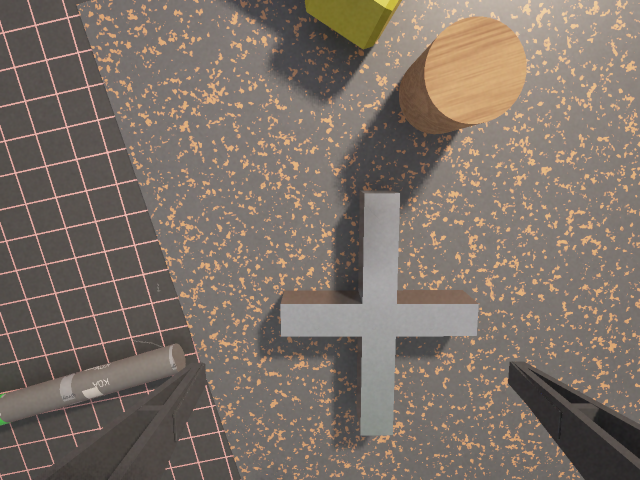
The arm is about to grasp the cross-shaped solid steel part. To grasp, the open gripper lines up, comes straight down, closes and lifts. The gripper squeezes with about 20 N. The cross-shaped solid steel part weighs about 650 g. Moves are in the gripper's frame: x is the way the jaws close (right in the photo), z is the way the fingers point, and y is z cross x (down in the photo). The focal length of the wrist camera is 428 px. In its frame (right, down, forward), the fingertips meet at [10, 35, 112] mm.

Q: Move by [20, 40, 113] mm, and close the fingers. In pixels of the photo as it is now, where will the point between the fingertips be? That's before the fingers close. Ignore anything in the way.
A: [374, 342]

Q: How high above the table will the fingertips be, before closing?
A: 10 mm

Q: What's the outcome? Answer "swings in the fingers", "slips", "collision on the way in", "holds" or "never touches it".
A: holds
